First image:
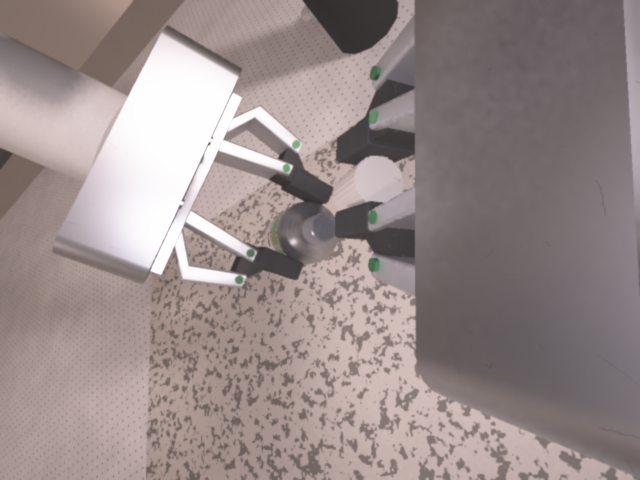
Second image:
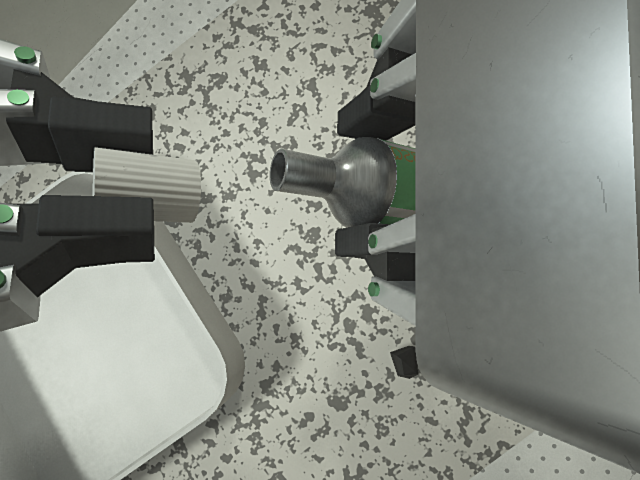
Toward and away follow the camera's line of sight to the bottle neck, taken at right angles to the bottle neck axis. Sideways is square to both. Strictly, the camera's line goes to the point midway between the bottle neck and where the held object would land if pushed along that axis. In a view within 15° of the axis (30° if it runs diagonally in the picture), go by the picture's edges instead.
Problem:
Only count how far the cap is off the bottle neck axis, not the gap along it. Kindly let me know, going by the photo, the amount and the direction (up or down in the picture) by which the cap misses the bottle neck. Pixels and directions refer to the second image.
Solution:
Down, 11 mm

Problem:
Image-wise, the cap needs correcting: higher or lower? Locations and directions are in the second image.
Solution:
Higher

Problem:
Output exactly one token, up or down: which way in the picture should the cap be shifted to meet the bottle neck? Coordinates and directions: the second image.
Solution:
up

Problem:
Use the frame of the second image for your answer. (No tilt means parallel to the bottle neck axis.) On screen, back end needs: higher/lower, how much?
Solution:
Higher, 2°

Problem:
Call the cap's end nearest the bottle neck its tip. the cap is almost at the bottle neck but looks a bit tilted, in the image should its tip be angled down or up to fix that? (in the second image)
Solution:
its tip should be angled down.
